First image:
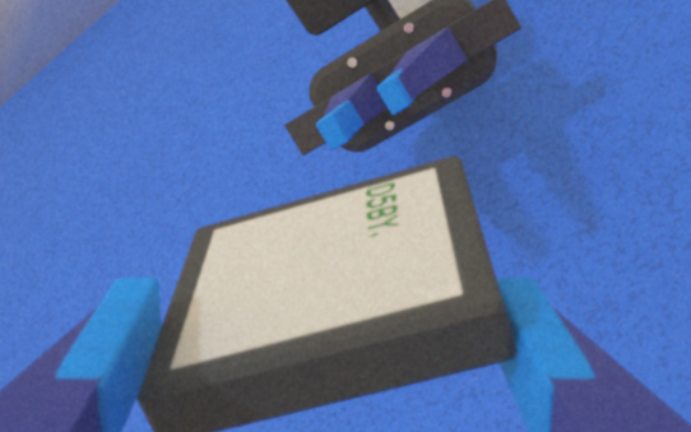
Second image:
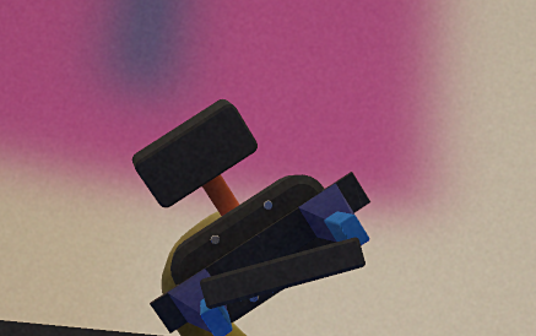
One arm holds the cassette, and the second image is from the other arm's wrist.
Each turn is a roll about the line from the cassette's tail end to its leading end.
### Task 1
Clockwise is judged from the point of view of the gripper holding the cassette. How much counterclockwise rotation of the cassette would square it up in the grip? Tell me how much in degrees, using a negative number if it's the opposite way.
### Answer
-18

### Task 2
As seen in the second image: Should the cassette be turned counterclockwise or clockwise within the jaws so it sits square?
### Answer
counterclockwise

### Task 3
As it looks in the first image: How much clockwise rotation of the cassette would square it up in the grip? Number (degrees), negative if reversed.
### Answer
+18
